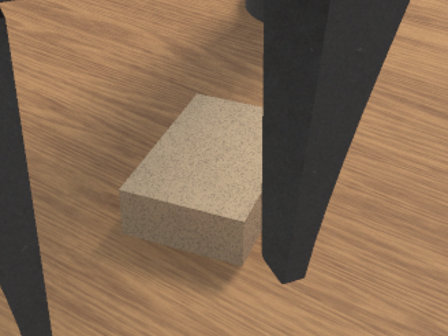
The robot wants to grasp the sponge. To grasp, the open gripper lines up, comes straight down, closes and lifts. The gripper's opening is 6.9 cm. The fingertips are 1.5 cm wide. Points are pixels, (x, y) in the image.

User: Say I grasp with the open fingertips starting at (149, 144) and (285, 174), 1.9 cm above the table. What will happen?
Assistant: It's held firmly, and lifts cleanly.
